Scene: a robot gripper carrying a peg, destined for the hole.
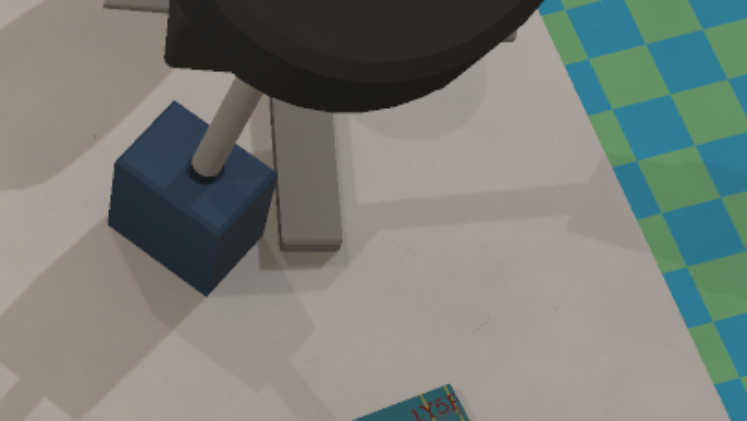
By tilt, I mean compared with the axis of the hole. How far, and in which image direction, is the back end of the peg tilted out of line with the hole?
10° to the right
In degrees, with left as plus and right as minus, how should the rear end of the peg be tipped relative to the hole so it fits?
+10°
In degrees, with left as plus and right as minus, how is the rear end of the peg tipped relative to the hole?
-10°
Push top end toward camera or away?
toward
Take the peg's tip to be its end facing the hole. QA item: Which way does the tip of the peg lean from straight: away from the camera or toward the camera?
The tip leans 3° toward the camera.
